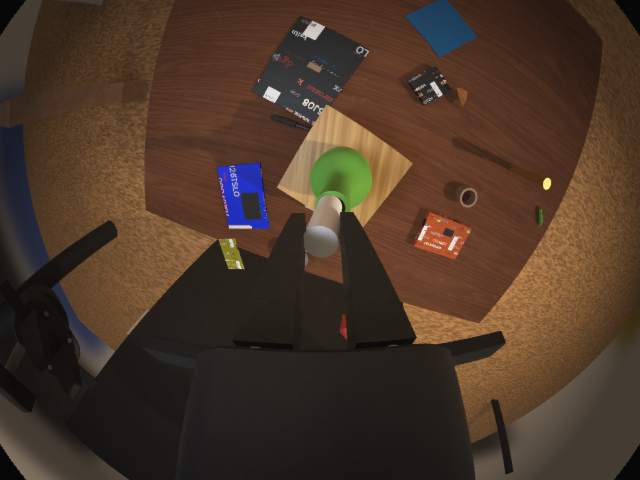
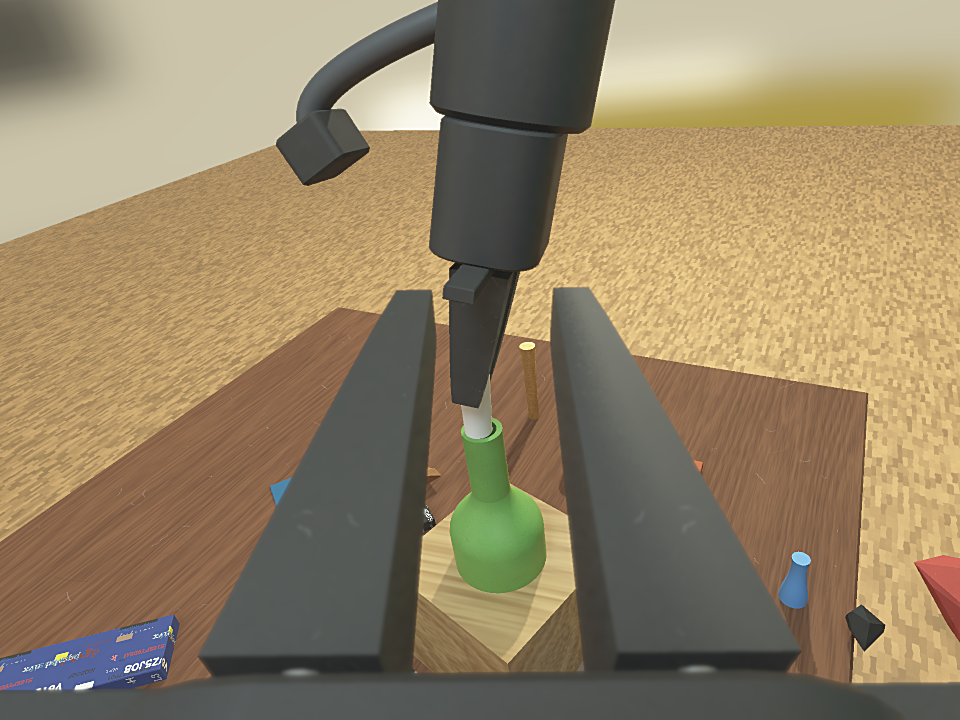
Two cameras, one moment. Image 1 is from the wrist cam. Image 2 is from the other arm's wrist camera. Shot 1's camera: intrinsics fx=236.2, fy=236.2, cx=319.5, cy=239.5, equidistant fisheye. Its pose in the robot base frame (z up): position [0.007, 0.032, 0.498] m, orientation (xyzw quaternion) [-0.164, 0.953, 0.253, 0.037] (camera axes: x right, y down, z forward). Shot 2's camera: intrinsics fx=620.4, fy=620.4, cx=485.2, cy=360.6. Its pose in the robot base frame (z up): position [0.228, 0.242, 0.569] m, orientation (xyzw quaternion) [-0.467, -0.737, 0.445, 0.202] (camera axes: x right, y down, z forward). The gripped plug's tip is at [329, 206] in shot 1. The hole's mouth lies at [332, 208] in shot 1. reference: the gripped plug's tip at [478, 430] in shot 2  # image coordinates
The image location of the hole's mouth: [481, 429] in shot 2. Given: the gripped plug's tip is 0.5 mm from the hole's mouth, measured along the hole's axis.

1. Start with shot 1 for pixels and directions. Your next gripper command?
Tilt the gripped plug's tail end 2° nearer to the camera, pivoting on its leading end. Shift the gripped plug 1.8 mm to the right and 0.9 mm further from the camera. Then slide it straight in.
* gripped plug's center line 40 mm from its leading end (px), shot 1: [321, 238]
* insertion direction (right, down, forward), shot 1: [0.15, -0.47, 0.87]
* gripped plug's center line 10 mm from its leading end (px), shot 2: [477, 415]
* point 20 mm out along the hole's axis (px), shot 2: [477, 399]
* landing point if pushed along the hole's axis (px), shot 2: [478, 430]
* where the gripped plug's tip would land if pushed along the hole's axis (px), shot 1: [329, 205]
